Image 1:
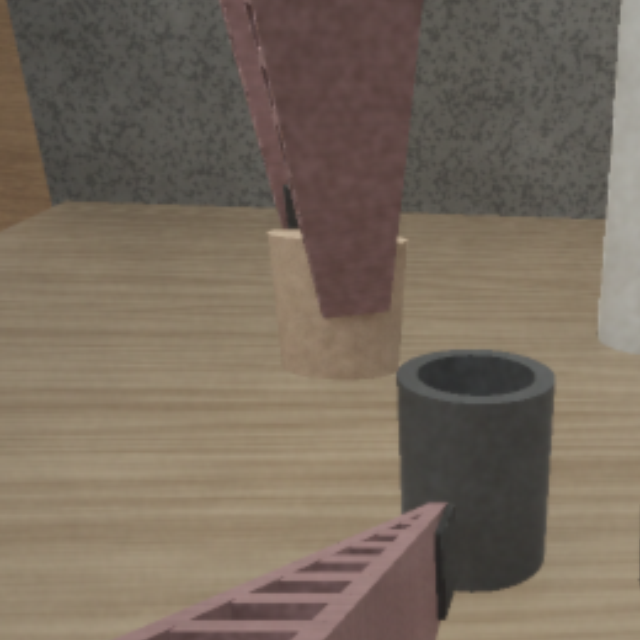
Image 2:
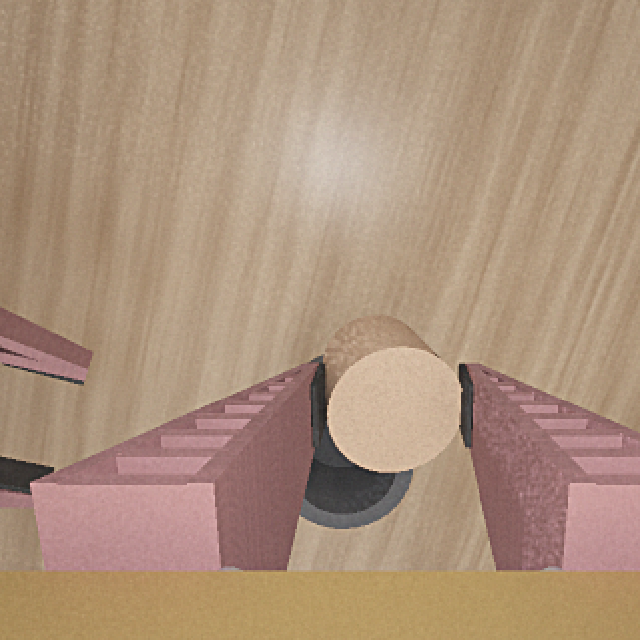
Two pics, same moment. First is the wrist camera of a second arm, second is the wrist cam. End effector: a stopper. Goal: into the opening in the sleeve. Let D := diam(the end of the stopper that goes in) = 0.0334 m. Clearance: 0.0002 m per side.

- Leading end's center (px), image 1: [341, 366]
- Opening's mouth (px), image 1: [476, 374]
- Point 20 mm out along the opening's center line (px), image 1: [477, 304]
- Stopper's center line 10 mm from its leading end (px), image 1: [340, 330]
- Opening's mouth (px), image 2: [344, 468]
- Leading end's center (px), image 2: [373, 364]
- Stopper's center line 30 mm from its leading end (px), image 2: [393, 405]
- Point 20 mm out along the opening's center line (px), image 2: [345, 499]
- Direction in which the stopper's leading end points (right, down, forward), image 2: [-0.20, -0.38, 0.90]
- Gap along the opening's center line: 2.2 mm
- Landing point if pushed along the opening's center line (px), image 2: [373, 362]
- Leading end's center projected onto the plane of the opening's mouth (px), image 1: [342, 374]

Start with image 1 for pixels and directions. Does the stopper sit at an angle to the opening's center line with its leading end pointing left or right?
Left

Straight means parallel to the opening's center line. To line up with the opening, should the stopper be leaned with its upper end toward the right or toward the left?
Its upper end should be leaned toward the left.

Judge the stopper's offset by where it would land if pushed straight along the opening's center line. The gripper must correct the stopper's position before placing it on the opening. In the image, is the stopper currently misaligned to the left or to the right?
To the left

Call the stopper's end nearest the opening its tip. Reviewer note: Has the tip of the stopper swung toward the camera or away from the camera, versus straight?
The tip has swung 7° toward the camera.

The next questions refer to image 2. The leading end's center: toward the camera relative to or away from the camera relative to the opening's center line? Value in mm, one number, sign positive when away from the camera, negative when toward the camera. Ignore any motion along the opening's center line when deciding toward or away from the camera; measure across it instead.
-35.2

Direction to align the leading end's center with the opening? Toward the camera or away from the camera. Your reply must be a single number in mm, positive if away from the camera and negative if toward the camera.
35.2

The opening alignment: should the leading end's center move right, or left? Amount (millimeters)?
Left, 12.2 mm
